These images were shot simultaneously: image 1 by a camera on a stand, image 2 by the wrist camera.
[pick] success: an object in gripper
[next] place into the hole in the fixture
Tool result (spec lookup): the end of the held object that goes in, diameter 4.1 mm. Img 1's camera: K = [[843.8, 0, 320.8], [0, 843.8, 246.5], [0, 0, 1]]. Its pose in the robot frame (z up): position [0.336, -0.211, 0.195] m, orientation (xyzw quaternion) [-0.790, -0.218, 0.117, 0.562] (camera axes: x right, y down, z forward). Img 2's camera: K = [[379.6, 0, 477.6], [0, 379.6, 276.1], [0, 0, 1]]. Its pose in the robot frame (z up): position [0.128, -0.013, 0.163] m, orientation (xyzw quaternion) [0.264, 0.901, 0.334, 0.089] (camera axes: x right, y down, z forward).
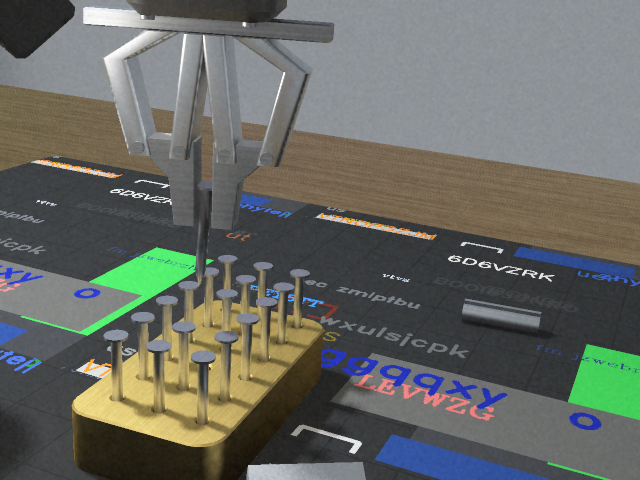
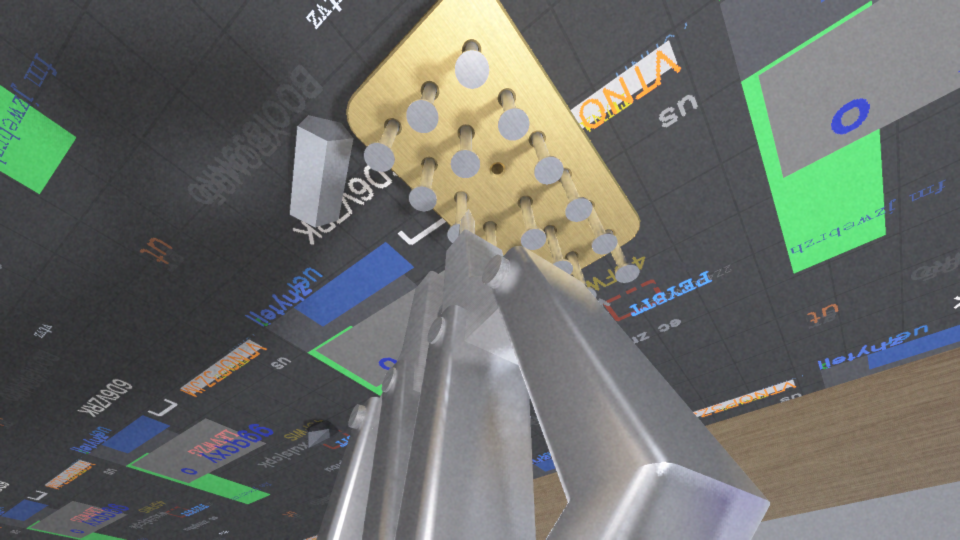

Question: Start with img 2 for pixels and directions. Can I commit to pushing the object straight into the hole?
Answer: Not yet. Tilt the object's rear end 3 deg right and 3 deg towards the camera, pivoting on its tip. Move the object 10.3 mm right and 8.4 mm away from the camera. Then push it straight in.
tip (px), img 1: [199, 284]
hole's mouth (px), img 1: [205, 367]
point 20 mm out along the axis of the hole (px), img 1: [206, 323]
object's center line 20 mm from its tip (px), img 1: [203, 236]
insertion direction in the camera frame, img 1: [-0.06, 0.94, 0.34]
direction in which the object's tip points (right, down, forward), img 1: [-0.13, 0.93, 0.36]
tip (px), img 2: [468, 210]
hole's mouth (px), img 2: [497, 169]
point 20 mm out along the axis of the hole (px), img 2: [500, 195]
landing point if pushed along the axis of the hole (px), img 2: [468, 150]
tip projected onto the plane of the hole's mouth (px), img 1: [198, 382]
